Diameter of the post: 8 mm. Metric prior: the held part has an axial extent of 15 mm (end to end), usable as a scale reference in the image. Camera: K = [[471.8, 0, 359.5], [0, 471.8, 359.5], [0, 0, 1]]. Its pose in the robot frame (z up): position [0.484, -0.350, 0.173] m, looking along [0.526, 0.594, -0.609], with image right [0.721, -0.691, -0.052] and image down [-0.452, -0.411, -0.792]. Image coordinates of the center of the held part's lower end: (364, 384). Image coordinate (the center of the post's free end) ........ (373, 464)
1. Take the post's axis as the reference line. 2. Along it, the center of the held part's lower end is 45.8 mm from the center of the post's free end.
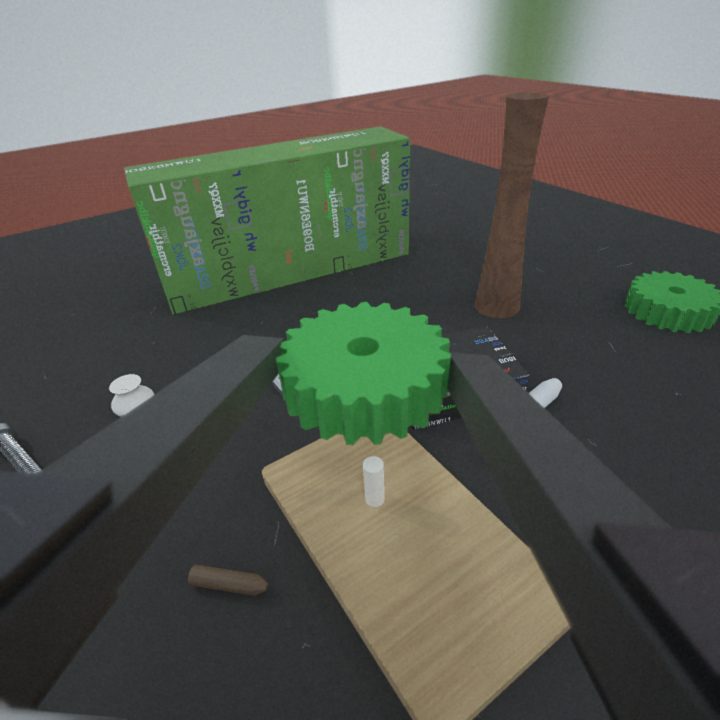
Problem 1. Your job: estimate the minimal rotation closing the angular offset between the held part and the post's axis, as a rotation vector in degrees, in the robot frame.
[0, -1, 0]
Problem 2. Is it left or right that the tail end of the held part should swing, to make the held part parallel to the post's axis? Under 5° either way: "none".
none
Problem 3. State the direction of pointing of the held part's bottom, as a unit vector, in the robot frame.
[-0.01, 0.00, -1.00]
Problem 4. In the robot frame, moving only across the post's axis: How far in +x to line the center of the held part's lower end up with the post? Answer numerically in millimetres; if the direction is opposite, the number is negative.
5
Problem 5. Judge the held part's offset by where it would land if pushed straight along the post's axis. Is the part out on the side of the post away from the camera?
No
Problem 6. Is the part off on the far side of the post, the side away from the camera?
No
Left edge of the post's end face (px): (362, 464)
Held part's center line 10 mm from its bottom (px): (363, 359)
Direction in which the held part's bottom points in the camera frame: [0.04, 0.80, 0.61]
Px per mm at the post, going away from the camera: 2.0
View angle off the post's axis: 40°
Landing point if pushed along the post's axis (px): (370, 476)
